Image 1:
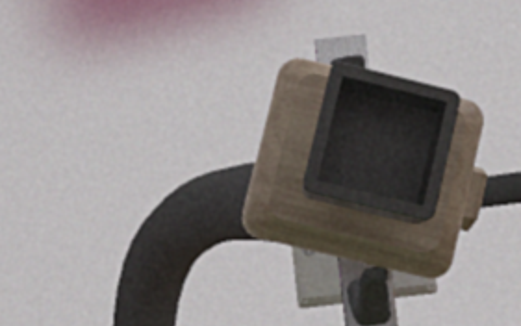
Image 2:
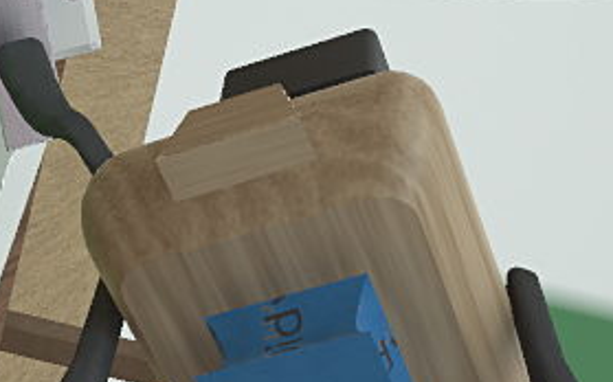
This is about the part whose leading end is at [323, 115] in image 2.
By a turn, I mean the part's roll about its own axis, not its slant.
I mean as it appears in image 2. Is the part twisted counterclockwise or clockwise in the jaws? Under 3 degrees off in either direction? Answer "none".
Counterclockwise

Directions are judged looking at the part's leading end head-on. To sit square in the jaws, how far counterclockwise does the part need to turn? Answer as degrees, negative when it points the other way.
19

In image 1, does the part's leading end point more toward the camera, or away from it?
Toward

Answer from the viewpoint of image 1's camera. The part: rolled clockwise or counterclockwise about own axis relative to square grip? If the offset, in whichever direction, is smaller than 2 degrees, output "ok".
Clockwise
